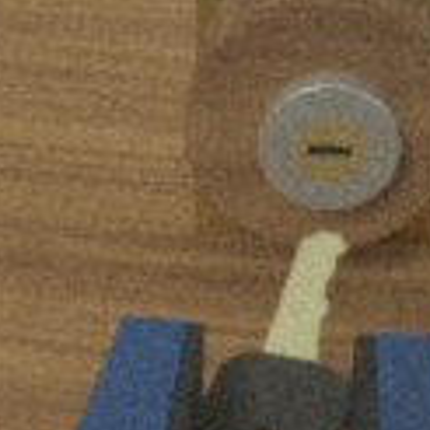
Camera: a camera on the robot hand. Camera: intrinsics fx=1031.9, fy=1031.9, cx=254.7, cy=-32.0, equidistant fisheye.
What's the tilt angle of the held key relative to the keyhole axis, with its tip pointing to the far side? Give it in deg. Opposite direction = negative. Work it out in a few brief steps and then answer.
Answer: Tip at (330, 237)
30 mm back along its center line: (291, 359)
If it were straight, that would be at (331, 342)
The difference has a component of 20.2 px to the far side
At about 5.14 px/mm, that's 20.2 / 5.14 = 3.9 mm
Its back end leans asin(3.9 / 30) = 7° that way, so its tip points to the near side
Final answer: -7

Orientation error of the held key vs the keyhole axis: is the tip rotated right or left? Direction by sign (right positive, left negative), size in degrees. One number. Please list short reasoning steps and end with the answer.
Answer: Tip at (330, 237)
30 mm back along its center line: (291, 359)
If it were straight, that would be at (331, 342)
The difference has a component of 39.5 px left
At about 6.7 px/mm, that's 39.5 / 6.7 = 5.9 mm
Its back end leans asin(5.9 / 30) = 11° that way, so its tip points right
Final answer: +11

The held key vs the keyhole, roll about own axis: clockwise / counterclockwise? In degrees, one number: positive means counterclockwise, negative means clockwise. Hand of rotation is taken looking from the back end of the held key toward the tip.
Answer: -1
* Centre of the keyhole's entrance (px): (329, 150)
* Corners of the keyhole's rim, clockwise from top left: (307, 144), (352, 146), (351, 156), (306, 154)
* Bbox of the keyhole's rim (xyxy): [306, 144, 352, 156]
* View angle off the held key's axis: 41°
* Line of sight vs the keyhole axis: 27°
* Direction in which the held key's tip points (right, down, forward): [0.25, -0.41, 0.88]
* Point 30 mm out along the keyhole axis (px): (329, 226)
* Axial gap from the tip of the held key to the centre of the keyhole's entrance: 36.9 mm
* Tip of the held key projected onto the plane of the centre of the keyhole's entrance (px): (329, 142)
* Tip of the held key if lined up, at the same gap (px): (330, 246)
